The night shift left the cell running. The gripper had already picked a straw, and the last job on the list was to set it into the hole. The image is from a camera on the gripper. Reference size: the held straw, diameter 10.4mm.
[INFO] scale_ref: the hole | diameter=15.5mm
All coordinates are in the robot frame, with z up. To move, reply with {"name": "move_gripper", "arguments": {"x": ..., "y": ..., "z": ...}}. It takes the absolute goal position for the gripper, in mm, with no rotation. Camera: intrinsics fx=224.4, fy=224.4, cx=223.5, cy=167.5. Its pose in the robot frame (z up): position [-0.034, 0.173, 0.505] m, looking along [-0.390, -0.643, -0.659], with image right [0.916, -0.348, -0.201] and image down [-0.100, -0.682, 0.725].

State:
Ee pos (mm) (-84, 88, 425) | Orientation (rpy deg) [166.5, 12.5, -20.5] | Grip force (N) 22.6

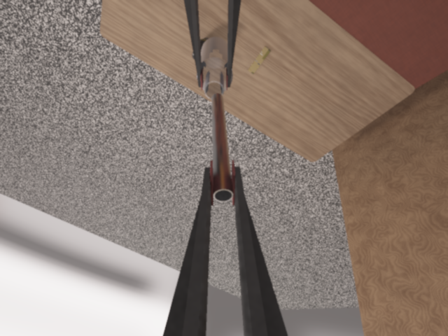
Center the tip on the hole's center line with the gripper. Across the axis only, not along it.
{"name": "move_gripper", "arguments": {"x": -86, "y": 91, "z": 425}}
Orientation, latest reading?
[166.5, 12.5, -20.5]
